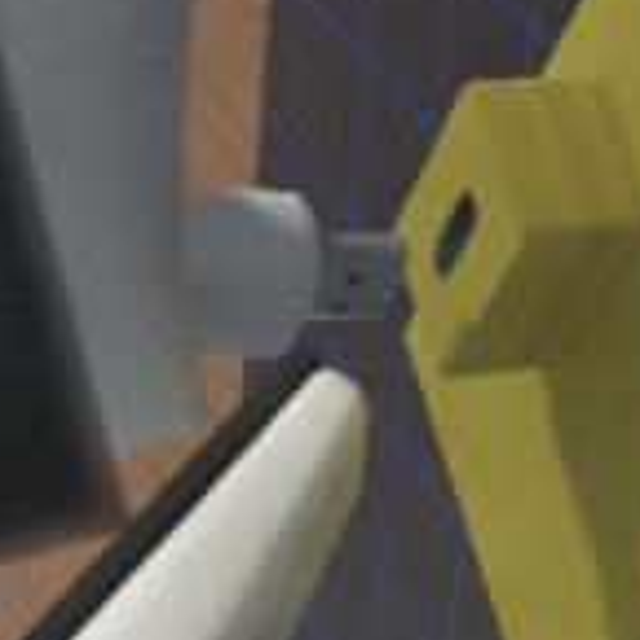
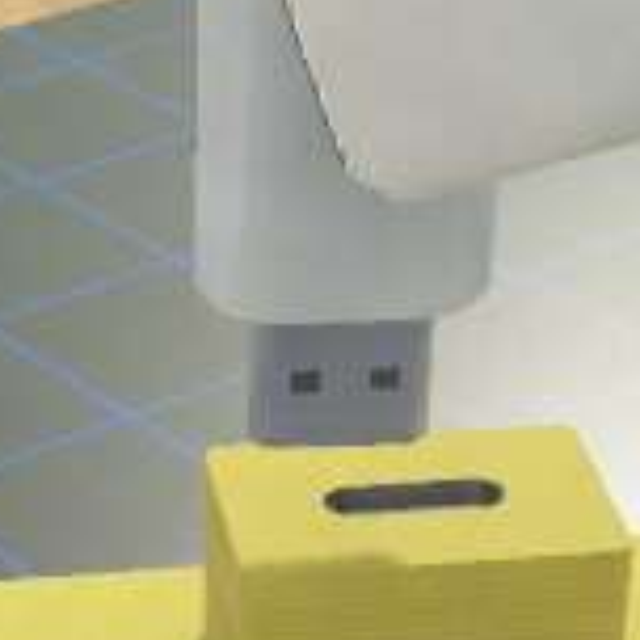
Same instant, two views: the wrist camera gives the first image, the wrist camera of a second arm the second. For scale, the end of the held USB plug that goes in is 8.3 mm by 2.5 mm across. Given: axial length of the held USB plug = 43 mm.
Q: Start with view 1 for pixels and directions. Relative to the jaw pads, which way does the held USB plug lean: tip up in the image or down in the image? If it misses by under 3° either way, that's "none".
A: Down
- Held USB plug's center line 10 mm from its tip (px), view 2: (344, 229)
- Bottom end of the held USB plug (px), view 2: (338, 438)
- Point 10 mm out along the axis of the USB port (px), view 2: (424, 302)
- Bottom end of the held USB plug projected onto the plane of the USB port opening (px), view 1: (440, 273)
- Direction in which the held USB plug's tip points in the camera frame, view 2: [-0.01, 0.89, 0.45]

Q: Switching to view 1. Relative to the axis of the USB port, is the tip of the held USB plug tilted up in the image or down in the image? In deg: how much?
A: Down, 5°

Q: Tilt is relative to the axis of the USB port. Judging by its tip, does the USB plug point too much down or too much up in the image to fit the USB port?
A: down
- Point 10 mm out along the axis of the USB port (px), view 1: (314, 247)
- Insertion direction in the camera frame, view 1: [0.90, -0.15, 0.41]
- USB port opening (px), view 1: (454, 235)
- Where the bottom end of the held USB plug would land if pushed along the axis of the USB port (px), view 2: (336, 507)
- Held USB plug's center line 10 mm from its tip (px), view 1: (247, 276)
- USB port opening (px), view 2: (414, 497)

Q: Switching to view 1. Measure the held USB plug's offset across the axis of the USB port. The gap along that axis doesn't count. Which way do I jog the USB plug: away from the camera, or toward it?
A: toward

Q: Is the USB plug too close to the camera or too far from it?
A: Too far
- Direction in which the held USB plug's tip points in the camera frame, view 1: [0.92, -0.06, 0.39]
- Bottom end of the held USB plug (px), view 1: (390, 277)

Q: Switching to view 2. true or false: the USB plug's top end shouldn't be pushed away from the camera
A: true

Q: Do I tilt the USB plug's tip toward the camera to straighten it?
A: No.
